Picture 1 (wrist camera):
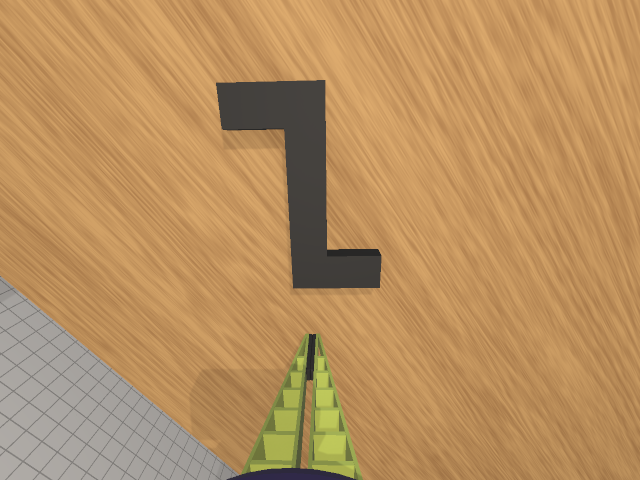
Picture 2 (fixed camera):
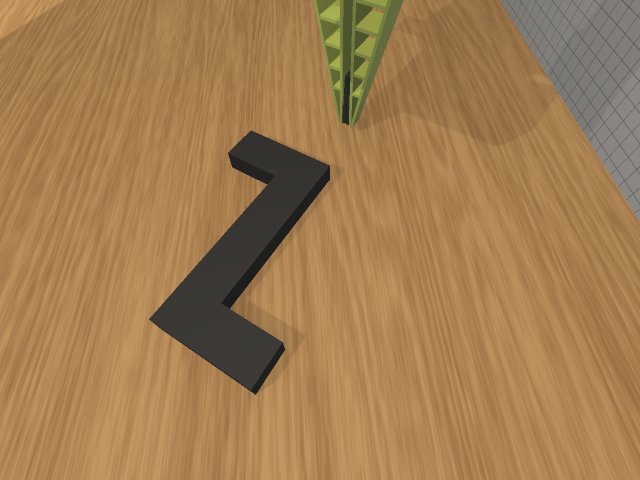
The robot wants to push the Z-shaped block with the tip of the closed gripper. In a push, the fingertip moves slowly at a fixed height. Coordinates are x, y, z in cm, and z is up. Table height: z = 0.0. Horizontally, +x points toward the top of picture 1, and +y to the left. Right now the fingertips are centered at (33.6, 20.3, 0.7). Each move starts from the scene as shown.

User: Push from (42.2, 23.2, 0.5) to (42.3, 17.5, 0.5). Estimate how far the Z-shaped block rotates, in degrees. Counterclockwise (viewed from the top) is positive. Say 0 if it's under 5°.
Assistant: 20

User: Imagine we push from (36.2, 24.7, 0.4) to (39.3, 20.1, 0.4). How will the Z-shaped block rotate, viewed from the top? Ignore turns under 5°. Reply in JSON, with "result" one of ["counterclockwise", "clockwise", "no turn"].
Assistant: {"result": "counterclockwise"}

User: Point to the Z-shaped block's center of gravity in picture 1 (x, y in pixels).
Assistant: (307, 195)
